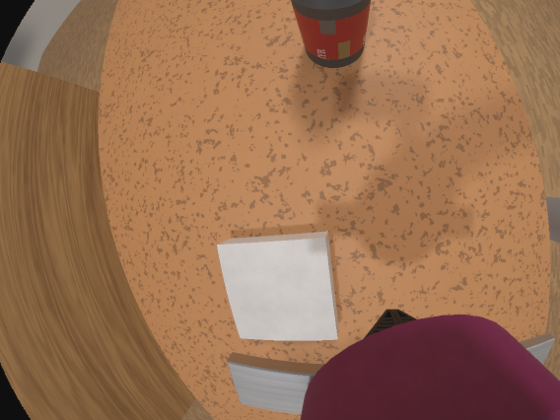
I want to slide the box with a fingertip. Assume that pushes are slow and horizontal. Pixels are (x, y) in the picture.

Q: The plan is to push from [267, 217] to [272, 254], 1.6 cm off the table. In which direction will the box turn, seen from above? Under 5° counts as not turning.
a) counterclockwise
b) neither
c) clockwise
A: b
